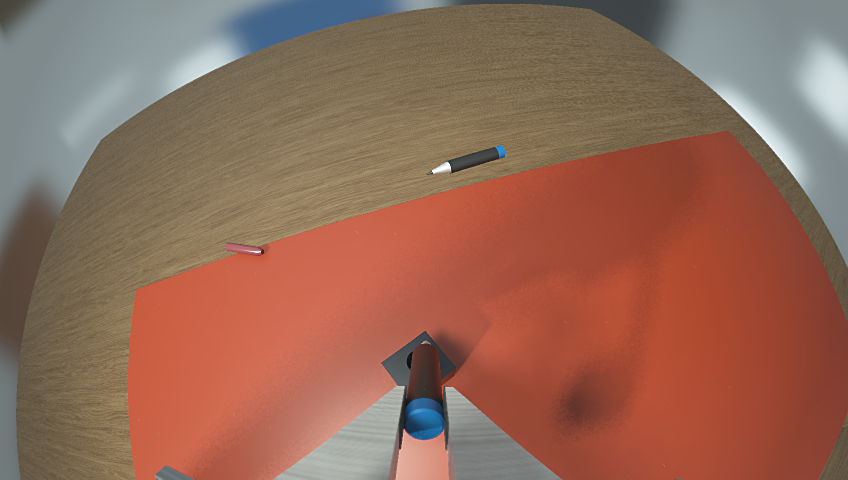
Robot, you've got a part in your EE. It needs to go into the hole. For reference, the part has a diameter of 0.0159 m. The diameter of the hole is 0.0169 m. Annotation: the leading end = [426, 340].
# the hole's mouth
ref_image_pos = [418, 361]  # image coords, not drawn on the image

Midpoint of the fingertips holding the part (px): [424, 397]
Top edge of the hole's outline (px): [418, 349]
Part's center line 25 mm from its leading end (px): [425, 354]
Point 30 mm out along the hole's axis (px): [414, 352]
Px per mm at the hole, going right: 1.5
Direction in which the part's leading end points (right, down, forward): [0.01, -0.02, 1.00]
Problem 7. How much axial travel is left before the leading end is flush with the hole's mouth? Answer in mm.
Unclear when looking along the axis: probably 0 to 9 mm. A side view would settle it.
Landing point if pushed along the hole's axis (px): [426, 341]
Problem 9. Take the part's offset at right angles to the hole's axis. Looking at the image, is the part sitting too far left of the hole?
No
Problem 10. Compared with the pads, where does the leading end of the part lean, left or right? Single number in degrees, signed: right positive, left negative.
0
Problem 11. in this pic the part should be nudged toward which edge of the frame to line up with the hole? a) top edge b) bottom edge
b
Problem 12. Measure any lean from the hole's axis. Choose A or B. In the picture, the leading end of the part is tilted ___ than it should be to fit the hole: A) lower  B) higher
B
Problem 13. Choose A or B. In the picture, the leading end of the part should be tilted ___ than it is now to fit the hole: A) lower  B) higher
A
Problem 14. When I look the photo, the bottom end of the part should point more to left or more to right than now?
right
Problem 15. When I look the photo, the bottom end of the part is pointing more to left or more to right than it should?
left
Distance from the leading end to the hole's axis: 15.1 mm
